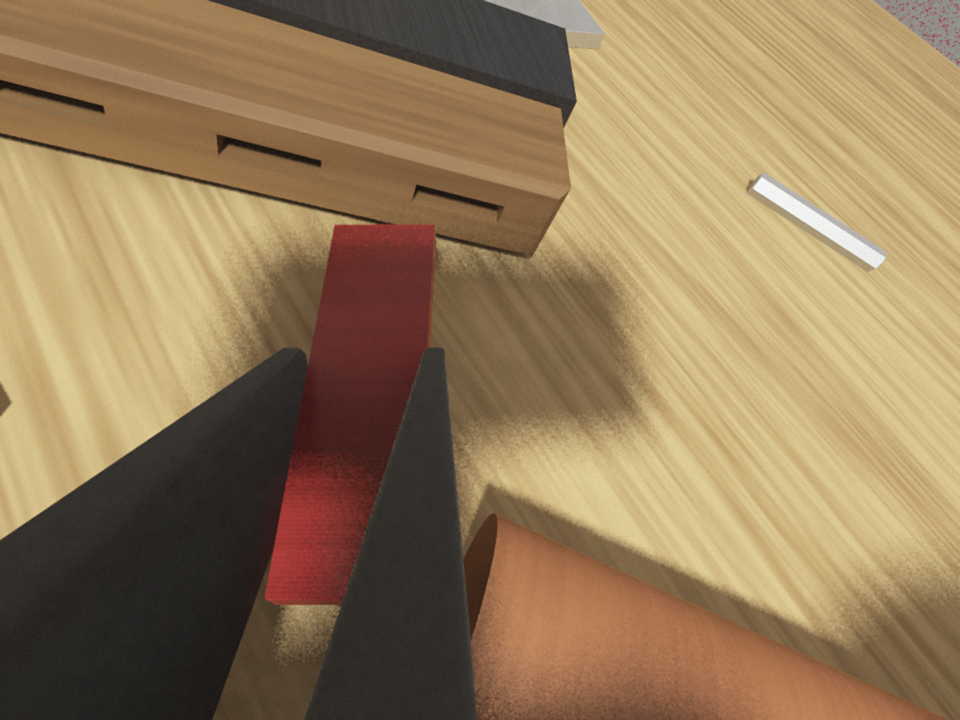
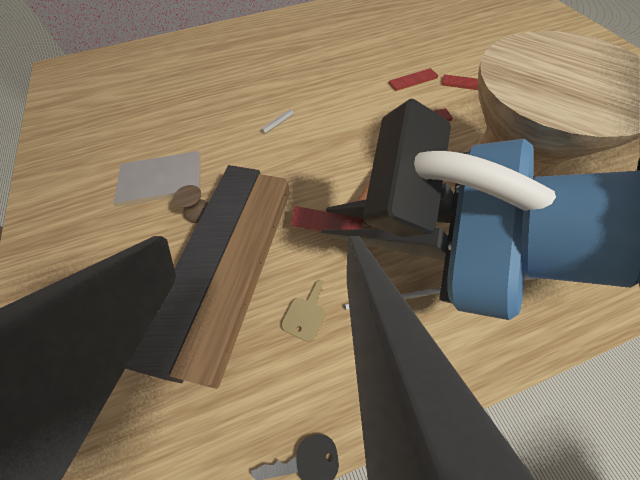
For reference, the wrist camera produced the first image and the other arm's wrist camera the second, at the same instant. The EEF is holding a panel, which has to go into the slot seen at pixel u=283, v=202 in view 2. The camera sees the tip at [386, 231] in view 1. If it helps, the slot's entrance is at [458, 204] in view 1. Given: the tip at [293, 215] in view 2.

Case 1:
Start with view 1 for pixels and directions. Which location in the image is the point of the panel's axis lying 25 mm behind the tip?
[370, 361]
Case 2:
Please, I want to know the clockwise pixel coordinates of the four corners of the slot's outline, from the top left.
[416, 184], [505, 206], [497, 223], [411, 202]
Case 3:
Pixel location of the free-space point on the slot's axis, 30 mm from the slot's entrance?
[453, 336]
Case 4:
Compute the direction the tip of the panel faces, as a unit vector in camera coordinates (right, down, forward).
[0.00, -0.85, 0.53]
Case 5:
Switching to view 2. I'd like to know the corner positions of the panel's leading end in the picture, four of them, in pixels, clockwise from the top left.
[295, 205], [295, 207], [291, 225], [290, 224]
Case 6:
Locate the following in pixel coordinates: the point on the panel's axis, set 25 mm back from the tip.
[322, 221]
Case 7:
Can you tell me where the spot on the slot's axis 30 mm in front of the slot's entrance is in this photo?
[317, 208]
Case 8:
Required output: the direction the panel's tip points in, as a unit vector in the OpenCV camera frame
[-0.97, -0.19, 0.11]
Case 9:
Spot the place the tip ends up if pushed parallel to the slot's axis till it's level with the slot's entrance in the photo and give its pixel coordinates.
[278, 213]
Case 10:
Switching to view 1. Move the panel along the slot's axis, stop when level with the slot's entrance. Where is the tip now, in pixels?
[393, 180]
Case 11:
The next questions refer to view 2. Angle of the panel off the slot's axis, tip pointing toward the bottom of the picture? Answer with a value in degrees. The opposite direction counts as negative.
-1
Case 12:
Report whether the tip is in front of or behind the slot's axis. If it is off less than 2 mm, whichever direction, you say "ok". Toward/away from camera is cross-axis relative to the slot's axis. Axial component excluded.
In front
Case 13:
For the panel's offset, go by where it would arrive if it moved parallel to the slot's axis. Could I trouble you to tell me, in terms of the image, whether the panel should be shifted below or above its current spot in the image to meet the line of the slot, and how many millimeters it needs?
Above, 9.5 mm
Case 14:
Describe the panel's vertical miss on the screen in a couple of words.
Too far down
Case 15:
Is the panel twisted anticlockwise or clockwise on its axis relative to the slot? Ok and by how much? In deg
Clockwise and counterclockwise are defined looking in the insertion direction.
Anticlockwise, 18°
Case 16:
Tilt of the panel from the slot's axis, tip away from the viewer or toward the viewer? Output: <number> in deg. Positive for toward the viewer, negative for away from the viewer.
+2
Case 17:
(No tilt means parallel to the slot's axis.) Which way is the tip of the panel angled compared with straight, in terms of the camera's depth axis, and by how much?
Toward the camera, 2°
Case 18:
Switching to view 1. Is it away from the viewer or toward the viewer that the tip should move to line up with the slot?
Away
